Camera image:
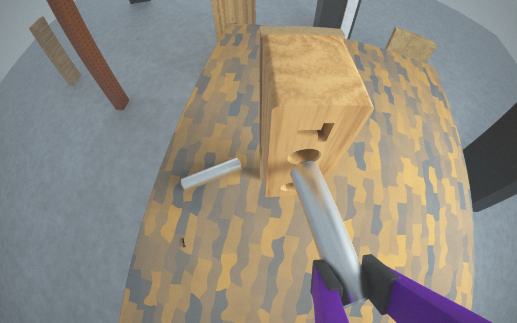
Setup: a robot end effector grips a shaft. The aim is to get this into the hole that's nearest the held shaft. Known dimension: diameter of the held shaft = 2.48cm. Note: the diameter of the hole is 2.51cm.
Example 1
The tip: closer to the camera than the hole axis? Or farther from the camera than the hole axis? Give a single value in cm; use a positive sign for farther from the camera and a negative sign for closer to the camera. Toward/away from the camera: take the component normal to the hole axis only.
1.01
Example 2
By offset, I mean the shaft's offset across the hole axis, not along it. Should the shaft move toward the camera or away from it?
toward
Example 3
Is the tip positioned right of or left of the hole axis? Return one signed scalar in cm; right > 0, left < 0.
-0.26
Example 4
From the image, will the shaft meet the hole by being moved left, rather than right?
No
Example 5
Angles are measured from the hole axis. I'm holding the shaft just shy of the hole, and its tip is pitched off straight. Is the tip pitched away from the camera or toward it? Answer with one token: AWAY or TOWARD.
AWAY
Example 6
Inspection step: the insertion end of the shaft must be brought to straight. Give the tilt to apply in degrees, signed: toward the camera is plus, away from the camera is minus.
11°
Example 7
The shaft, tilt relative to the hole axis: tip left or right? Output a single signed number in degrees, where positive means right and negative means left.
-12
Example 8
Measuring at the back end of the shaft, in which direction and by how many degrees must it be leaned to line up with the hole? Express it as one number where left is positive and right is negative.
+12°
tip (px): (303, 168)
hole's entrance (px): (304, 157)
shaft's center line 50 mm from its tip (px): (324, 221)
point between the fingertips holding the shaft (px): (341, 273)
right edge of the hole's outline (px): (319, 154)
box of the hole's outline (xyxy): [289, 149, 319, 163]
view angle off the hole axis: 65°
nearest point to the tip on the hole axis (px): (305, 163)
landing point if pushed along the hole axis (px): (302, 162)
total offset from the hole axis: 1.05 cm
